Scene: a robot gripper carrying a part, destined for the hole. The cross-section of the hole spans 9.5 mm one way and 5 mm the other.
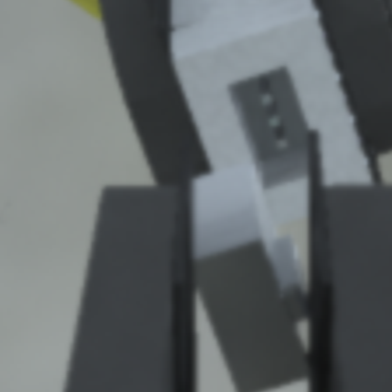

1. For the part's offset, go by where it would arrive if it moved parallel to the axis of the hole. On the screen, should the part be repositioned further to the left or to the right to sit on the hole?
It should be repositioned further to the right.

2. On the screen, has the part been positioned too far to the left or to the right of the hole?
It has been positioned too far to the left.

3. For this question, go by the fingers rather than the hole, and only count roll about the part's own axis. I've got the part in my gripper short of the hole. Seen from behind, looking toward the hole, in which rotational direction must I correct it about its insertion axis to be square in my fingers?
Clockwise

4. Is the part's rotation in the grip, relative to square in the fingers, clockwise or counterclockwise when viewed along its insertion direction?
Counterclockwise
